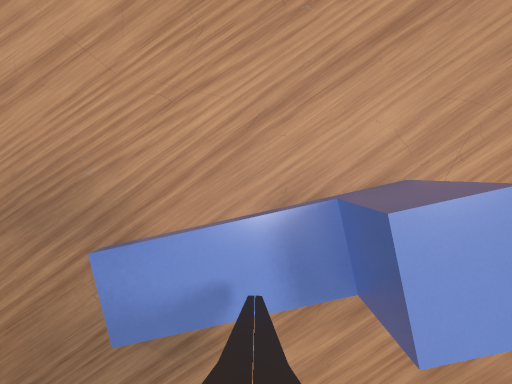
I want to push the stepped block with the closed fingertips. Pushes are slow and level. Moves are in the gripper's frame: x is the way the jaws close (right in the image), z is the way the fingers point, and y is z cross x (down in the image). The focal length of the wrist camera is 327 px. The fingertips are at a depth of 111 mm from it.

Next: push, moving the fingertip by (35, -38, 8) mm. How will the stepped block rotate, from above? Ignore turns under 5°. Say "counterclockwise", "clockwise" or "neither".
clockwise

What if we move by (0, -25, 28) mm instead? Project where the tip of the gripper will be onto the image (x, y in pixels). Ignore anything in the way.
(257, 209)

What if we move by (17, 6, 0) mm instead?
(302, 323)

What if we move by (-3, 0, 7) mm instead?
(245, 293)
